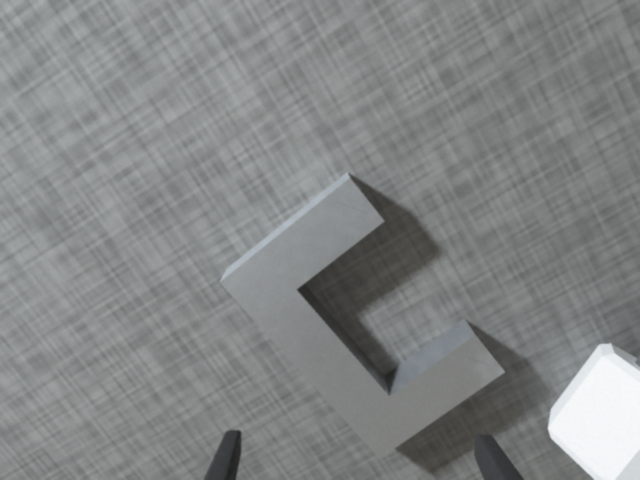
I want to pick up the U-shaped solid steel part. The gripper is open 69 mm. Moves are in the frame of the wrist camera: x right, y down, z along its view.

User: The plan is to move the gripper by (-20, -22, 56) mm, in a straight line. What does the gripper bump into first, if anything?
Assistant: Nothing

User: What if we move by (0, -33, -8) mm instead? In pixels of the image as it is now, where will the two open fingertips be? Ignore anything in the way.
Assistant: (237, 335) and (483, 340)
